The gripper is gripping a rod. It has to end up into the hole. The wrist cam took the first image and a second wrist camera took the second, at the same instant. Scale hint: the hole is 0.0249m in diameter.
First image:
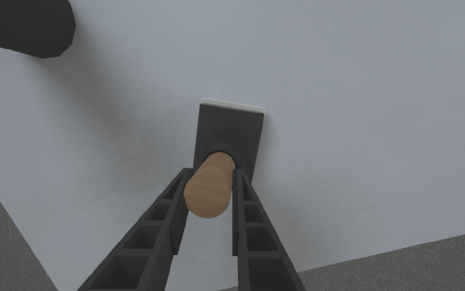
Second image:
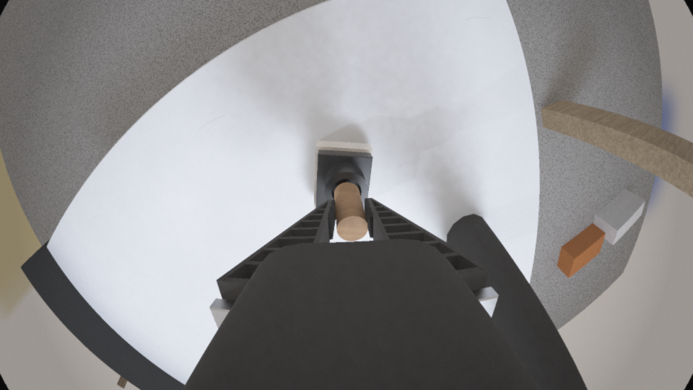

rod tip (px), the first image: (219, 167)
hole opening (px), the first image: (219, 167)
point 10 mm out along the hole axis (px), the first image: (218, 173)
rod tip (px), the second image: (346, 193)
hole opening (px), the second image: (346, 192)
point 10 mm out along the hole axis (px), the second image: (347, 197)
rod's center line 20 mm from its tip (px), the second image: (348, 206)
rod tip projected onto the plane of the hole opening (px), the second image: (346, 193)
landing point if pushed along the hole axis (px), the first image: (219, 167)
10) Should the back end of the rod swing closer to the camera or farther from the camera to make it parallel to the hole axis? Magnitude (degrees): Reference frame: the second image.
5° closer
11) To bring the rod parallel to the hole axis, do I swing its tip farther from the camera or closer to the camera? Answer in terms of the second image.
farther
